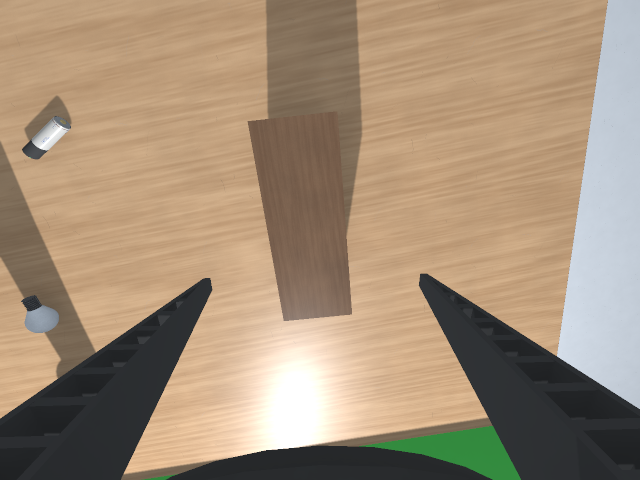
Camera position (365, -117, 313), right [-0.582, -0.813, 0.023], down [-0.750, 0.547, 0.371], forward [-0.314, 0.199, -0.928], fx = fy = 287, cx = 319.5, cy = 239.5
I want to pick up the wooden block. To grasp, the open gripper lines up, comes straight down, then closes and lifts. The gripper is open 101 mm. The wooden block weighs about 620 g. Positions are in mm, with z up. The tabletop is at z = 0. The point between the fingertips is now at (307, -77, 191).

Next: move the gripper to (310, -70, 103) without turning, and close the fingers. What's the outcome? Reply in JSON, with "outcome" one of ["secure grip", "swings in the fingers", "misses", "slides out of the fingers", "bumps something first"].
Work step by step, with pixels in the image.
Open fingertips: (240, 227) and (370, 225)
Their height above the table: 103 mm
Way in: clear.
Between the pads: nothing. They close 6 mm short of it.
Answer: {"outcome": "misses"}

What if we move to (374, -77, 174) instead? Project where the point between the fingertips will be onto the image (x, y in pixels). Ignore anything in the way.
(231, 162)

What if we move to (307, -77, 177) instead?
(315, 268)

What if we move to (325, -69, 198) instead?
(278, 270)

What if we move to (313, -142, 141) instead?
(398, 175)
